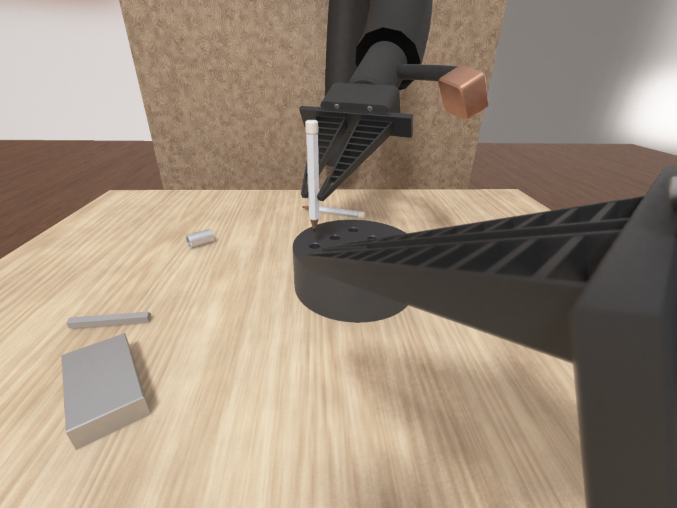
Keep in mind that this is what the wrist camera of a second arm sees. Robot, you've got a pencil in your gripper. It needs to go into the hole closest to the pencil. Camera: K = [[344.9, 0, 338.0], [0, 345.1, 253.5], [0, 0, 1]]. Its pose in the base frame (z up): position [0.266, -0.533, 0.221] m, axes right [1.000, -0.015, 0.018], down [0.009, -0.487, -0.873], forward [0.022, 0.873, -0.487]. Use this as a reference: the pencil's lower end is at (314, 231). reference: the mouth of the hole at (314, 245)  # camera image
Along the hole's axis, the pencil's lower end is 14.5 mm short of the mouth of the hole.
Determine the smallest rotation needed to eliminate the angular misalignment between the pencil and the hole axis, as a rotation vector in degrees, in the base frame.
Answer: [-1, 0, 0]
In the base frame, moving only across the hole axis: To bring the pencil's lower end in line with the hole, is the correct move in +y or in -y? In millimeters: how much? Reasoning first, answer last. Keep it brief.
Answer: Move right ≈ 0.0 mm, along [1.00, 0.05, 0.00]
Move away from the camera ≈ 0.1 mm, along [-0.05, 1.00, 0.00]
y: 0.0 × 0.05 + 0.1 × 1.0 = 0.1 mm
=> 0.1 mm +y
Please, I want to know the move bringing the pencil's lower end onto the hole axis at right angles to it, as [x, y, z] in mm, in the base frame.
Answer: [0.0, 0.1, 0.0]
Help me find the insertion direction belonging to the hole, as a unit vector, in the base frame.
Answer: [0.00, 0.00, -1.00]
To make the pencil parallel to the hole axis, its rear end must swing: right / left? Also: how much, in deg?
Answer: 1 degree right
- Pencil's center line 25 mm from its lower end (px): (313, 205)
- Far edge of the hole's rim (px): (314, 243)
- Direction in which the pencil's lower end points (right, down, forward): [-0.01, 0.86, 0.51]
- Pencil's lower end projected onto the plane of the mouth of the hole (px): (314, 245)
